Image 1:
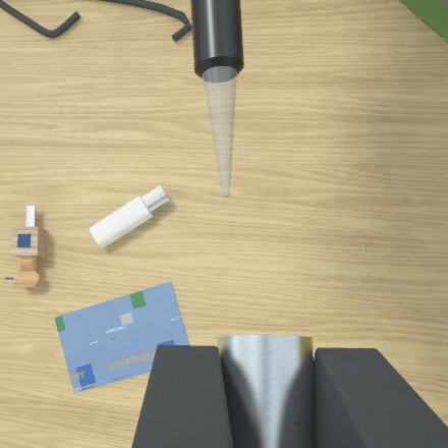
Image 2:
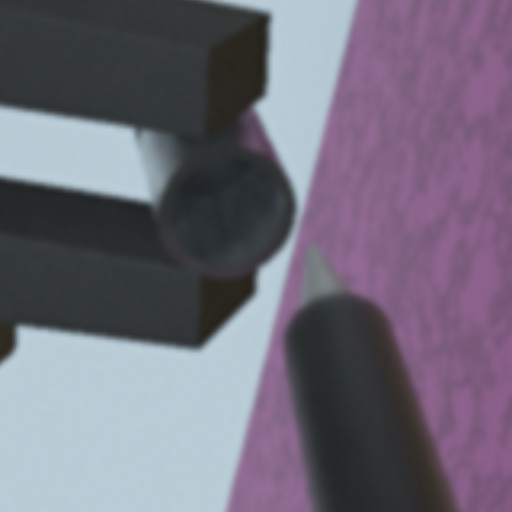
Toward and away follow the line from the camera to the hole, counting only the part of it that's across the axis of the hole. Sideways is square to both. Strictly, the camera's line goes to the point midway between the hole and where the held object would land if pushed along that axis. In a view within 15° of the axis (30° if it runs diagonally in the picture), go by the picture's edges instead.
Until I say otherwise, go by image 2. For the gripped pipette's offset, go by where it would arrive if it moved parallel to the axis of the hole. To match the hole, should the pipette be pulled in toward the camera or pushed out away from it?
Pushed out
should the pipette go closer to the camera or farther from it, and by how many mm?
farther from the camera, 3.3 mm
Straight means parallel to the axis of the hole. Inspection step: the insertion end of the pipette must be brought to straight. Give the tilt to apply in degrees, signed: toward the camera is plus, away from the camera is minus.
6°
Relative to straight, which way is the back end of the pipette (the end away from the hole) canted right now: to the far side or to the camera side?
Camera side
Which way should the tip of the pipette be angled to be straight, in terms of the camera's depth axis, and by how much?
Toward the camera, 6°
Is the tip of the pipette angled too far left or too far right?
Too far right
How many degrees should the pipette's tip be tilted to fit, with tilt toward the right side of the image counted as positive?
-4°
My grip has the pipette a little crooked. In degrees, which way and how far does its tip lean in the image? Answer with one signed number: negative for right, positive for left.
-4°
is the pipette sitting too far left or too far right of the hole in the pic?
too far right
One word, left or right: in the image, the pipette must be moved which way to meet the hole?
left
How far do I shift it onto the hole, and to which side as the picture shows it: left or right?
5.8 mm to the left
